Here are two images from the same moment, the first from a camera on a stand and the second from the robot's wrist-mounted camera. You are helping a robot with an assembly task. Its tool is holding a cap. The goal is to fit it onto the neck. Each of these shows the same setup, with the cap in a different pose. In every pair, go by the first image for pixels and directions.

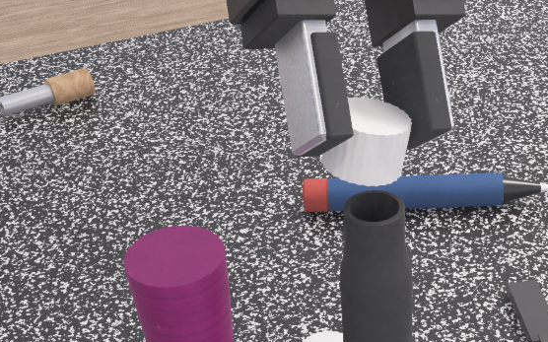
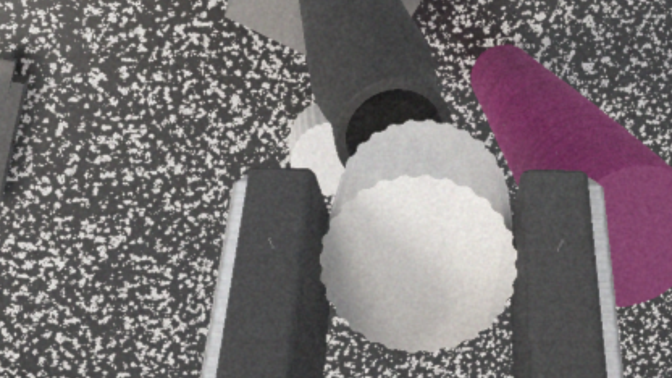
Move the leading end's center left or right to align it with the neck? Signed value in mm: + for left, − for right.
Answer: -3.4
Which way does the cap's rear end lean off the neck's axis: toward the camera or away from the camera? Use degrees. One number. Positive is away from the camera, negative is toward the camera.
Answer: 5
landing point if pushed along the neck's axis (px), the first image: (362, 202)

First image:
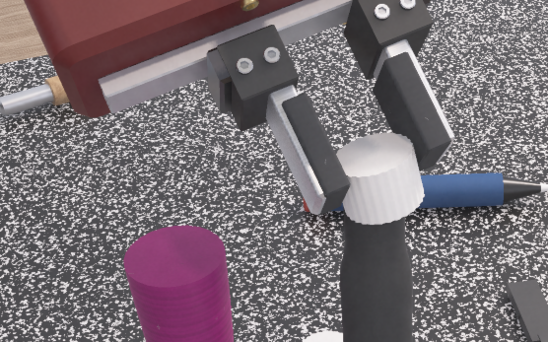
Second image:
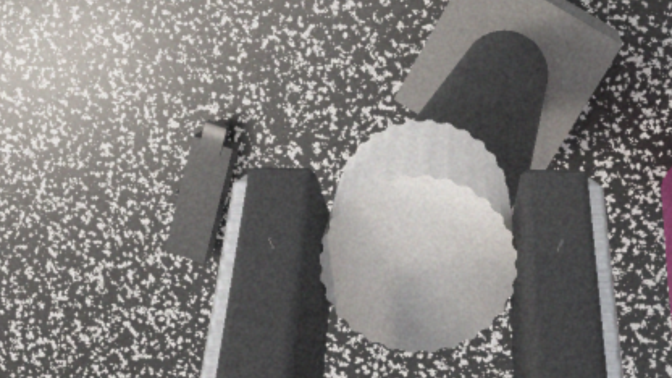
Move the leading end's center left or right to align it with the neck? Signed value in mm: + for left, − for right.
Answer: 3.1
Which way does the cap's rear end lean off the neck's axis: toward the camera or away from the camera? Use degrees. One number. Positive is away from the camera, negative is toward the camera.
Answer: 3
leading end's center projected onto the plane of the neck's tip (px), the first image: (384, 213)

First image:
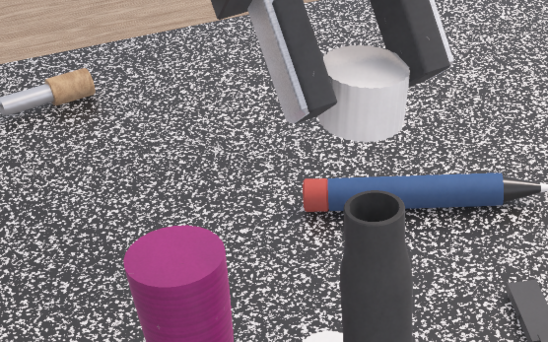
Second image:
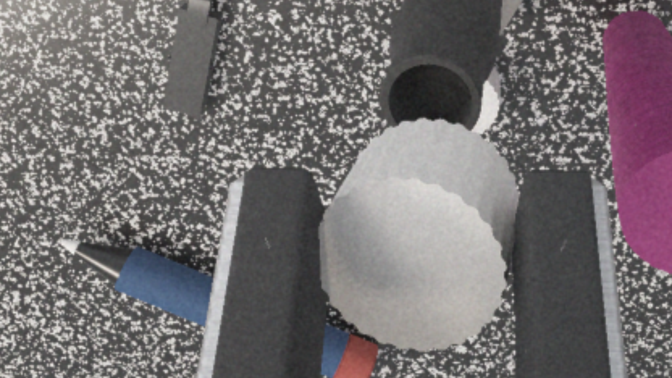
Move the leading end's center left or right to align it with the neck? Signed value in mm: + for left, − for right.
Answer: -3.0
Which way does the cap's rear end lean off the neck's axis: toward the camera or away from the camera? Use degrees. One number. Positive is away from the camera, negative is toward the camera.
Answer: -1
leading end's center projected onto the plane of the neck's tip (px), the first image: (364, 214)

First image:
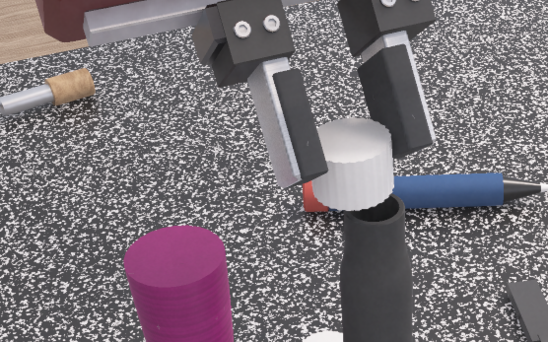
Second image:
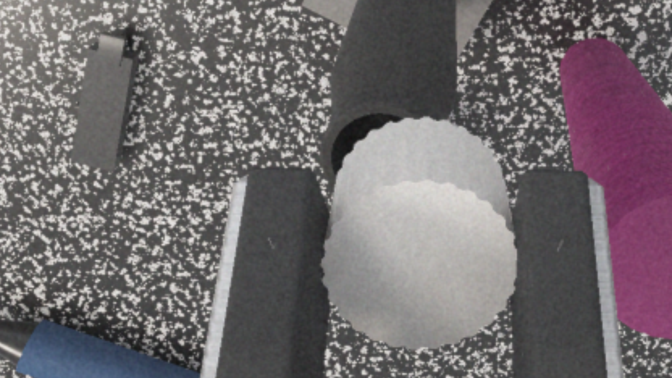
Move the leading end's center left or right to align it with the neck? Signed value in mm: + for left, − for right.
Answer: -5.9
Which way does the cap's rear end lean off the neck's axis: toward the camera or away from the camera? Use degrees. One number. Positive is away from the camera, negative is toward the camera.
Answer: -1
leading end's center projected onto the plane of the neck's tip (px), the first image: (354, 211)
